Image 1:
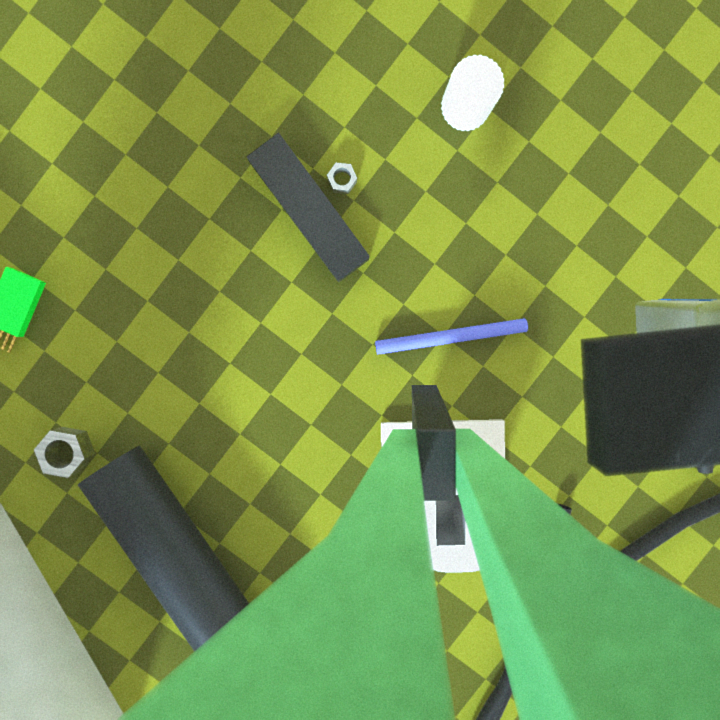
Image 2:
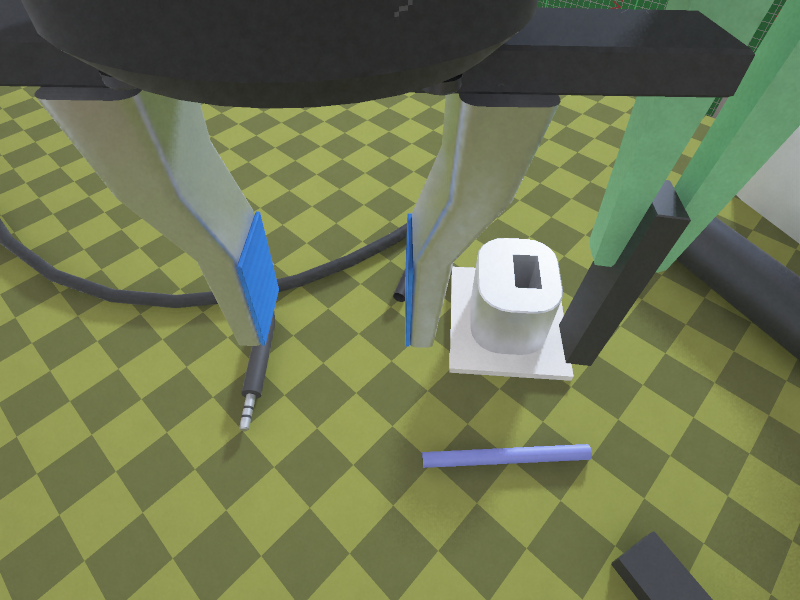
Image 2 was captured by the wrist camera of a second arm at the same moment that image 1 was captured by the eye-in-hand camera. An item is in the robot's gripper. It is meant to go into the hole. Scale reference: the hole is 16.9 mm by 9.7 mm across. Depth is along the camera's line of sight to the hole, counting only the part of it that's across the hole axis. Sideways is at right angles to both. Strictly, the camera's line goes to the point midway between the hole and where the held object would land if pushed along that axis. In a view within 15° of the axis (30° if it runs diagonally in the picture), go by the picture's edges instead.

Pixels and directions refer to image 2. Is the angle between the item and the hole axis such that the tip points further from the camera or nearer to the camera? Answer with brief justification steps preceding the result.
Tip at (573,345)
50 mm back along its center line: (651,217)
If it were straight, that would be at (632,224)
The difference has a component of 13.4 px further from the camera
At about 2.78 px/mm, that's 13.4 / 2.78 = 4.8 mm
Its back end leans asin(4.8 / 50) = 6° that way, so its tip points nearer to the camera
Final answer: Nearer

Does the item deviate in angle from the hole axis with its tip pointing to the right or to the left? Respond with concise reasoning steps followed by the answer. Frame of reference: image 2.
Tip at (573,345)
50 mm back along its center line: (651,217)
If it were straight, that would be at (632,224)
The difference has a component of 16.8 px to the right
At about 4.75 px/mm, that's 16.8 / 4.75 = 3.5 mm
Its back end leans asin(3.5 / 50) = 4° that way, so its tip points to the left
Final answer: Left

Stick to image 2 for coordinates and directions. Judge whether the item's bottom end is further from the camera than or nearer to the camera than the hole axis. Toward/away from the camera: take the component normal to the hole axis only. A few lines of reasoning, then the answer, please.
Image 2: tip at (573,345), hole at (526,271)
Image 1: tip at (424,408), hole at (450,520)
Let g be the gap along the axis, d the offset away from image 2's camera, and s the offset to the right in image 2
s ≈ 22.6 mm
In image 2 it looks -18.6 mm out along the axis: 0.69 g + 0.72 d - 0.06 s = -18.6
In image 1 it looks 9.5 mm across the axis (right is positive): -0.75 d - 0.66 s = 9.5
Solving: g = 9.0 mm, d = -32.6 mm
Final answer: Nearer

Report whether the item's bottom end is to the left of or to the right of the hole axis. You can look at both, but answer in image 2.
Right
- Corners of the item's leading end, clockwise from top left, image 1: (411,385), (436,384), (436,431), (412,431)
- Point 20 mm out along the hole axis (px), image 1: (464,545)
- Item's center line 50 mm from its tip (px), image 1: (435,457)
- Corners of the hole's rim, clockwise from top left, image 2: (512,254), (537,255), (542,289), (515,287)
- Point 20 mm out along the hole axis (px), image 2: (538,232)
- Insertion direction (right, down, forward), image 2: [0.02, 0.63, 0.78]
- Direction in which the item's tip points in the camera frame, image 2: [-0.09, 0.67, 0.74]
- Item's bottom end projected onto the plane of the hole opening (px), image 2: (566,361)
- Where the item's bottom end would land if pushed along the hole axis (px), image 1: (420,404)

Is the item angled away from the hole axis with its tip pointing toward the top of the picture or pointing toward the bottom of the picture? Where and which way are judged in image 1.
Up

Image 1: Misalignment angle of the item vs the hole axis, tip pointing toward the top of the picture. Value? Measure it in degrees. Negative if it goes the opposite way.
4
